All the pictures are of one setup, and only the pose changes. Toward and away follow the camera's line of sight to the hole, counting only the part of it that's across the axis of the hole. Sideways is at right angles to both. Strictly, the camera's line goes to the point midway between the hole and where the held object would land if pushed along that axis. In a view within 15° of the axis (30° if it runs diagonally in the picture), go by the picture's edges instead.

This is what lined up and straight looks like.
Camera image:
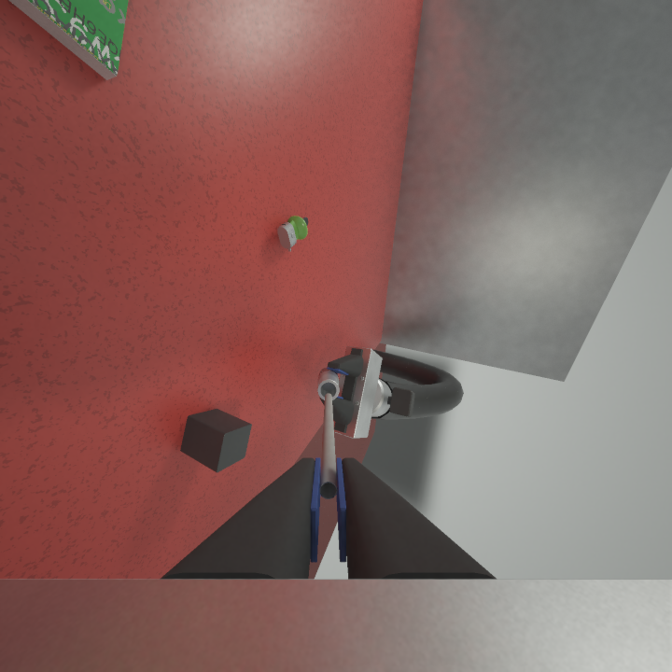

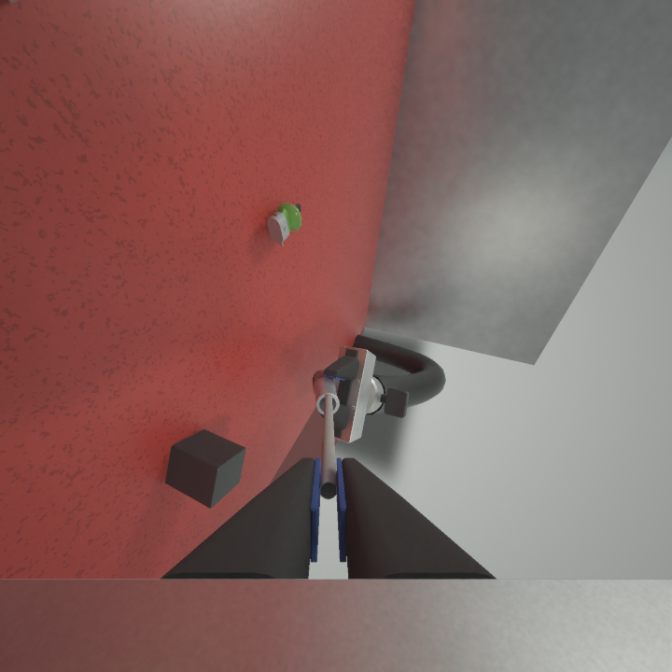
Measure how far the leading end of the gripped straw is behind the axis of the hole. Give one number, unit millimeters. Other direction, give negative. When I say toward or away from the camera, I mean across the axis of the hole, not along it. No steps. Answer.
-10

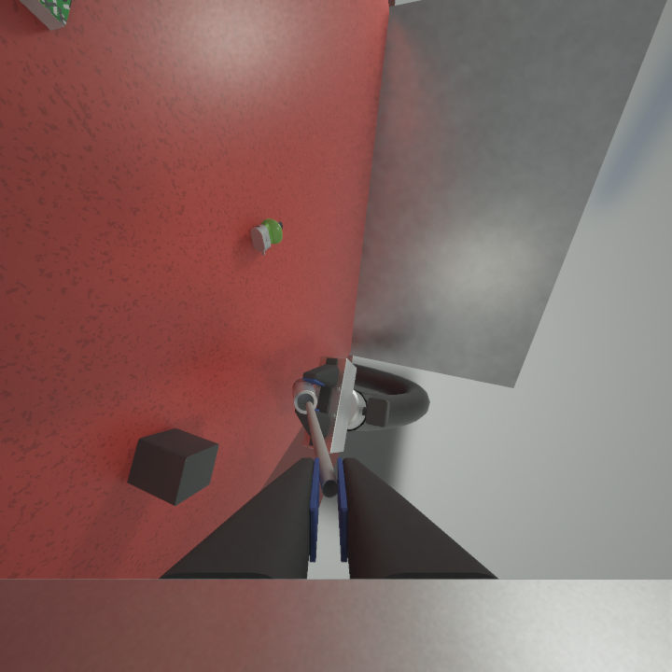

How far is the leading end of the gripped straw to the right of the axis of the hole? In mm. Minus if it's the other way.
3

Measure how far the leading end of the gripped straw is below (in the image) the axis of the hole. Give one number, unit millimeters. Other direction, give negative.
1

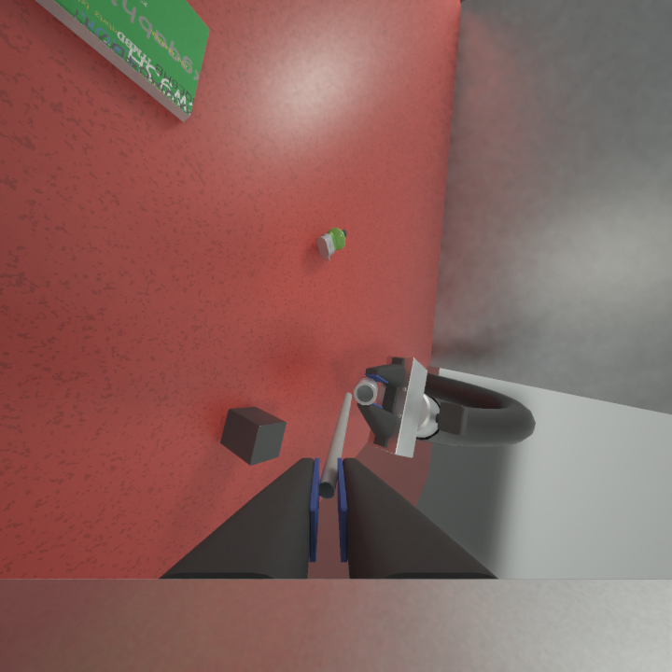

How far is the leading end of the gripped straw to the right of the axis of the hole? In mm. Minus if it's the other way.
-15

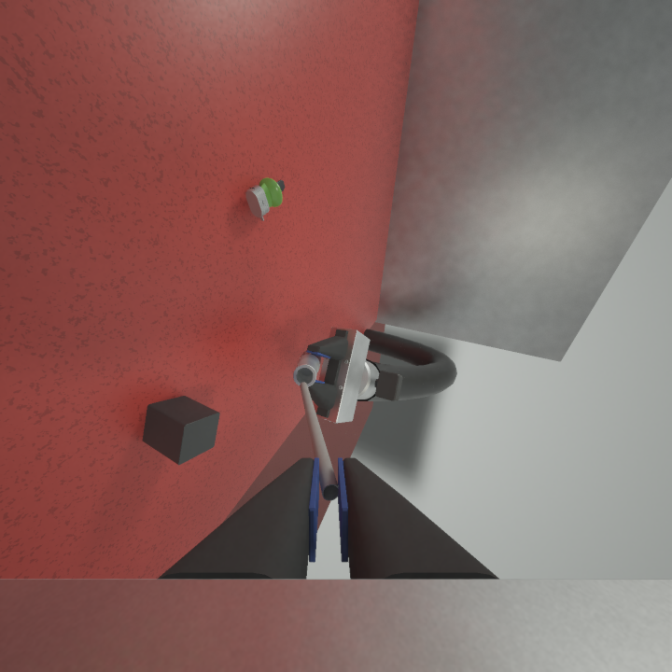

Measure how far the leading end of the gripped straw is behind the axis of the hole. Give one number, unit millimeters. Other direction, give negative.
6

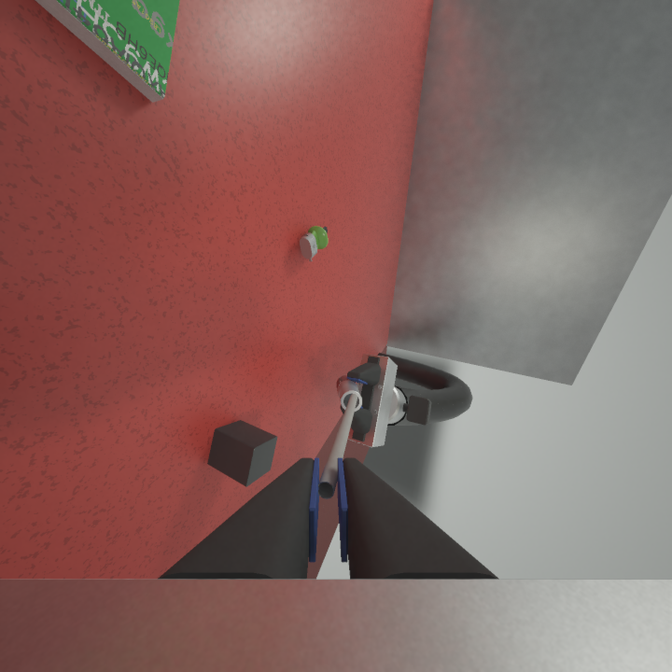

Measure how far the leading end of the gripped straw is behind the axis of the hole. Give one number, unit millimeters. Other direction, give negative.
-11

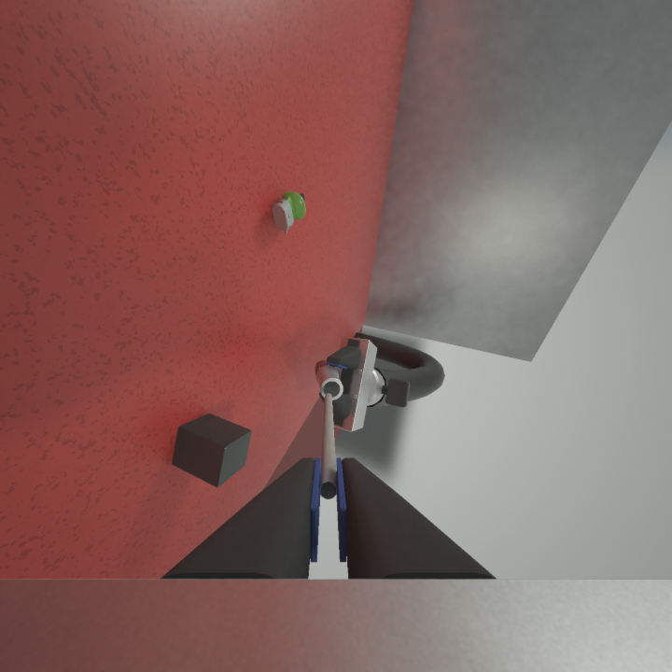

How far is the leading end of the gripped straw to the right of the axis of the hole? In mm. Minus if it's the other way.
-5

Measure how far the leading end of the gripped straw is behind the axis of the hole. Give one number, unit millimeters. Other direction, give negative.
2

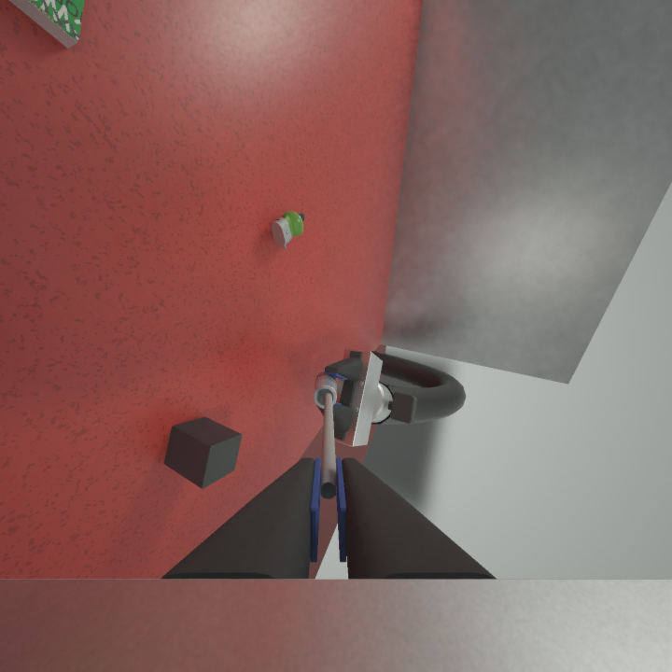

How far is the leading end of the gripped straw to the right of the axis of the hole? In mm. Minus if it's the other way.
3

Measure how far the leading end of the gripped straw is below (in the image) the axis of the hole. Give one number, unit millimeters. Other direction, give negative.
-3
